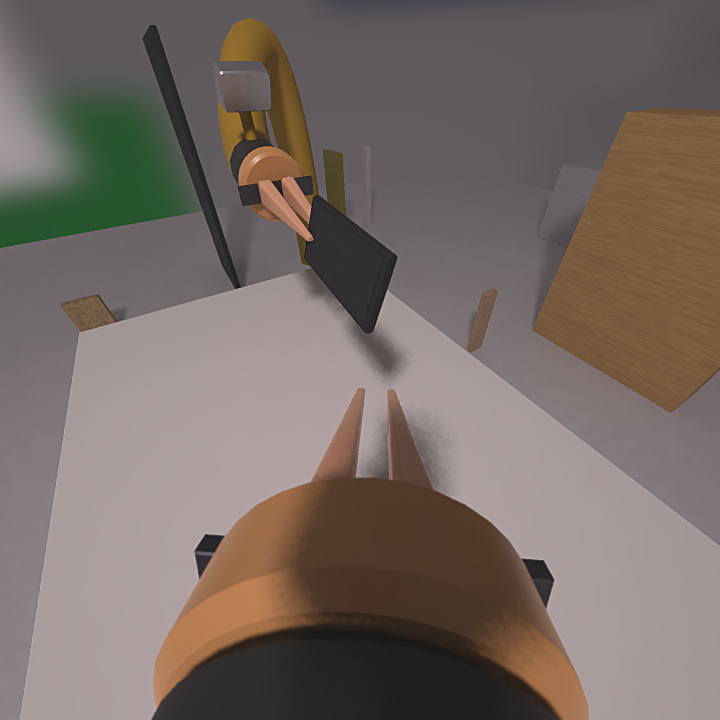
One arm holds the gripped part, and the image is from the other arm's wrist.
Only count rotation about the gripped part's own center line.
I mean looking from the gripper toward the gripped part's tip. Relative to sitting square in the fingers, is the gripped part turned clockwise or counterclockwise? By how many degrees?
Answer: counterclockwise, 17 degrees
